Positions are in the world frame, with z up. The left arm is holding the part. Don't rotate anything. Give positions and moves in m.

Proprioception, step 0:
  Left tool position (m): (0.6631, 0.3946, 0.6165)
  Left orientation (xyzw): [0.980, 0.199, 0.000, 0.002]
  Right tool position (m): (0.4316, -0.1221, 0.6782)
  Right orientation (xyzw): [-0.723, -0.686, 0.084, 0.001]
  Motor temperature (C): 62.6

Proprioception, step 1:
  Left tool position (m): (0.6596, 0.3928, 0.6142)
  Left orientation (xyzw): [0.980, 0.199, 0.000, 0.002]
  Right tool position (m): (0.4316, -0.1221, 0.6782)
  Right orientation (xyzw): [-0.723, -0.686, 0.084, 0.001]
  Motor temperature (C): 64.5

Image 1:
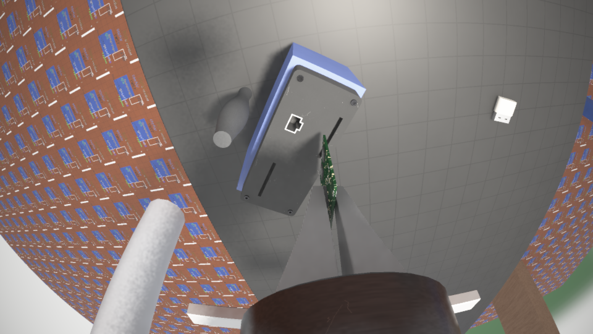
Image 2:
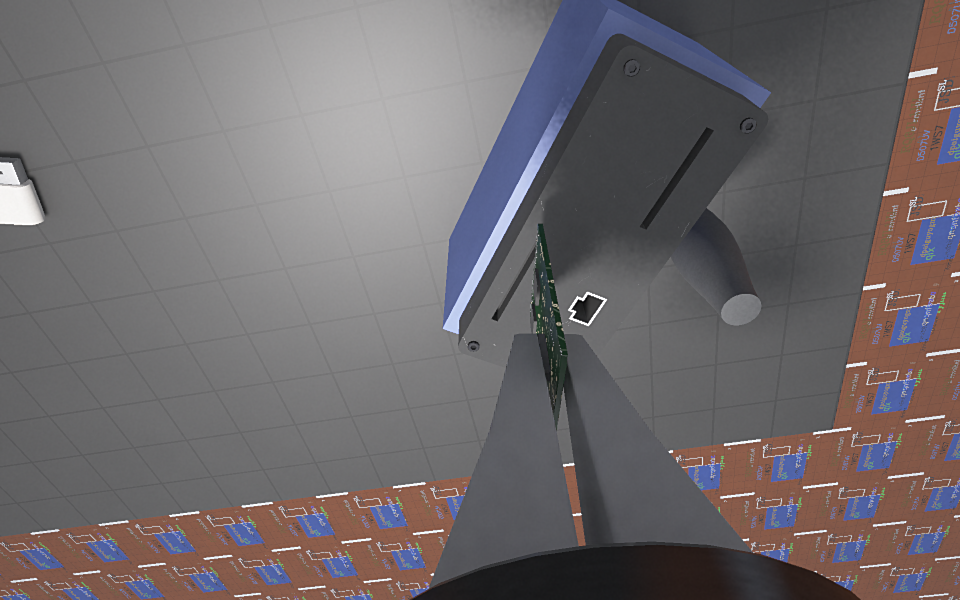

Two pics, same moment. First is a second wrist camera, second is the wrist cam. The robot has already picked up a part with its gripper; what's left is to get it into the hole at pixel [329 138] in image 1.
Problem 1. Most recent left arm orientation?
[0.980, 0.199, 0.000, 0.002]

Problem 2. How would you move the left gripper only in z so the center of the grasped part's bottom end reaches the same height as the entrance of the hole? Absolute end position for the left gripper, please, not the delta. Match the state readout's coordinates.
(0.6596, 0.3928, 0.6051)
